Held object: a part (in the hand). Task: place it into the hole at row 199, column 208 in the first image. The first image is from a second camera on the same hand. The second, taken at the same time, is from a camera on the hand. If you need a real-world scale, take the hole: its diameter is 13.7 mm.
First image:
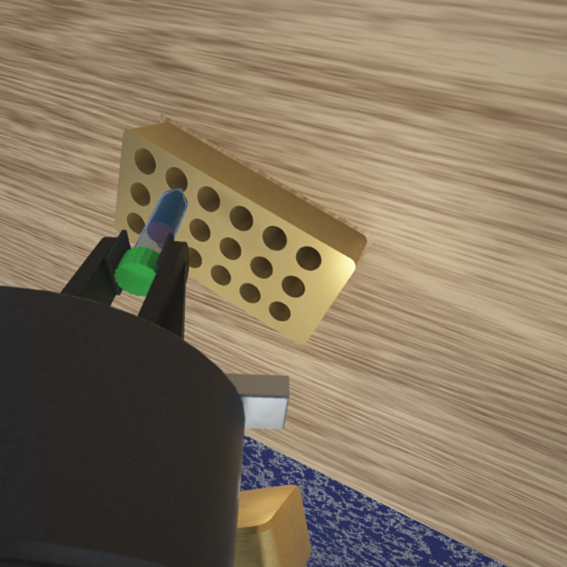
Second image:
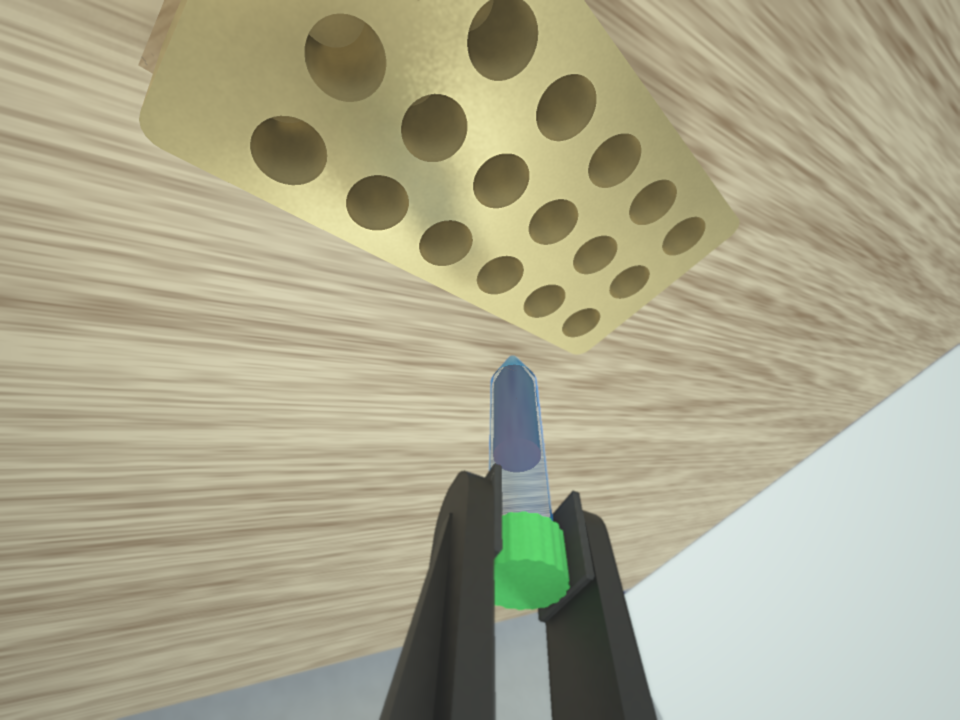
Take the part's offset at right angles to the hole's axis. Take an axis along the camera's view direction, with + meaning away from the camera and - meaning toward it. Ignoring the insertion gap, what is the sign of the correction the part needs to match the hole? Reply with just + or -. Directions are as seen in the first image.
+
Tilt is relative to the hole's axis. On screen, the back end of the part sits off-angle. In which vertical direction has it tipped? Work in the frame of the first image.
Down
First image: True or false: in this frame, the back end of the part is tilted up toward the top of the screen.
False
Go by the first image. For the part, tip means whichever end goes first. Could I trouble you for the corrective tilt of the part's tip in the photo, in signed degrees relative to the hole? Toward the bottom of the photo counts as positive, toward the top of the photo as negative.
+19°
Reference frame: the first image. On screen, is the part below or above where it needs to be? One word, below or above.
above
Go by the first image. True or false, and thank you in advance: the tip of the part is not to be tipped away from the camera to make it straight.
True
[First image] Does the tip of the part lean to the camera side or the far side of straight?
It leans to the far side, by 16°.
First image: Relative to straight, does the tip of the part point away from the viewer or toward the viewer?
away
